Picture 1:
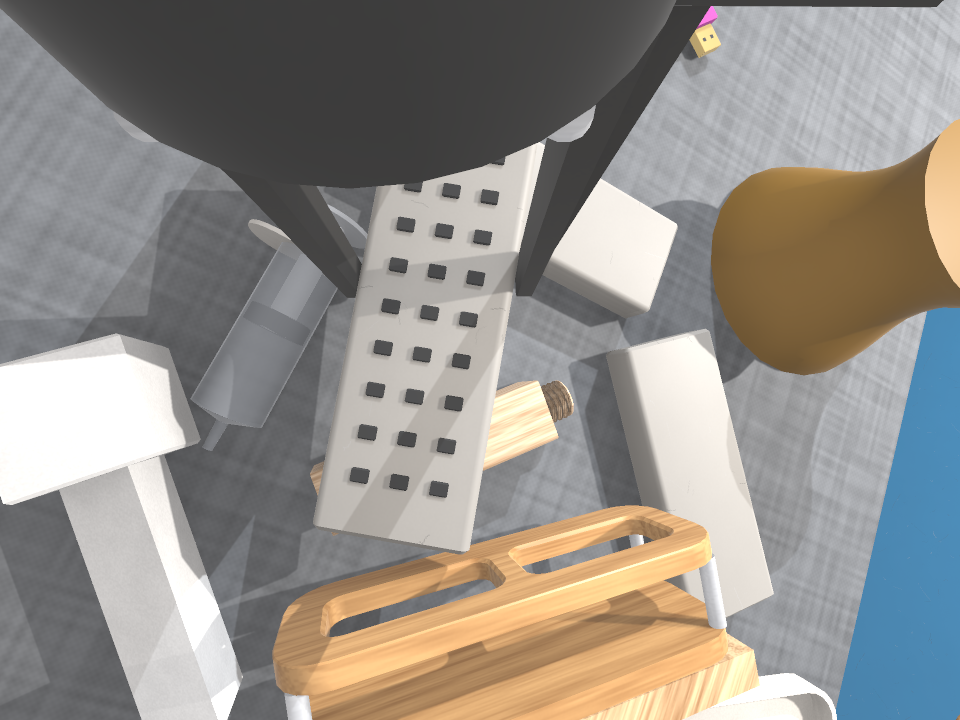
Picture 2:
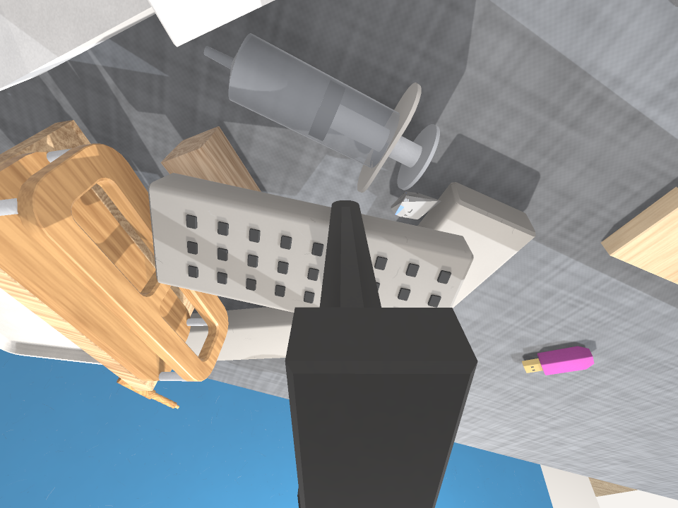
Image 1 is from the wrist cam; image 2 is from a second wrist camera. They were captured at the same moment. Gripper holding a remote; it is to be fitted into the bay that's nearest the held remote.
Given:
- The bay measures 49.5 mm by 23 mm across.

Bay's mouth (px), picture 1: (414, 592)
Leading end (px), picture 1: (394, 533)
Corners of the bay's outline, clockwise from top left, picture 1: (327, 600), (484, 556), (507, 583), (323, 639)
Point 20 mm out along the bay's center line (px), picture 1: (403, 523)
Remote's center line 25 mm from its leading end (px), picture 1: (409, 449)
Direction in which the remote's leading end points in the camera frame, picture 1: [-0.17, 0.98, -0.06]
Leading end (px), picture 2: (163, 228)
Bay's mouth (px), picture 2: (129, 241)
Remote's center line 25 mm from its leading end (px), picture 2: (222, 241)
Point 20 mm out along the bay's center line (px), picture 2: (170, 237)
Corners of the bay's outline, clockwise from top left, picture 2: (67, 209), (107, 175), (171, 262), (148, 299)
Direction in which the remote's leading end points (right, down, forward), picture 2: [-0.98, -0.21, 0.01]
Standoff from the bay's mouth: 17 mm
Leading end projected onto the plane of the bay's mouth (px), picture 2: (128, 231)
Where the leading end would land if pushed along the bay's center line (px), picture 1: (403, 591)
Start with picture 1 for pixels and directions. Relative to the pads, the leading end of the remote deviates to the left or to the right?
Left
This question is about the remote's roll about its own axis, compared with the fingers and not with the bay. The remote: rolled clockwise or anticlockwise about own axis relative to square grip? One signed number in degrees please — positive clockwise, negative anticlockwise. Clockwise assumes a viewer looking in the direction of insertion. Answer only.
+1
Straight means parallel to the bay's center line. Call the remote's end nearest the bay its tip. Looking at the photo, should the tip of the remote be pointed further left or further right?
It should be pointed further right.
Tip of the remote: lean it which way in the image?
Right
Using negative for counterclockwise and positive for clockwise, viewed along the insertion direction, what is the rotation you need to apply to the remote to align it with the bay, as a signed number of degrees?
-16°
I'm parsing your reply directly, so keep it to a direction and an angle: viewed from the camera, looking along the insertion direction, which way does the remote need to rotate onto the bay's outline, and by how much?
counterclockwise 16°
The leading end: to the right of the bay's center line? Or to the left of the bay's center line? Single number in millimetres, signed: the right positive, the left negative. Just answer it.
-3
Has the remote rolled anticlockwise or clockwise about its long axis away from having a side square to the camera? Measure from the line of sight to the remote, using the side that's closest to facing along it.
Clockwise
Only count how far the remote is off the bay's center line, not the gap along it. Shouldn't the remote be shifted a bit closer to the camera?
Yes
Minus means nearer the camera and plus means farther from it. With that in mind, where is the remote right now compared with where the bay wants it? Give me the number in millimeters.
+2 mm
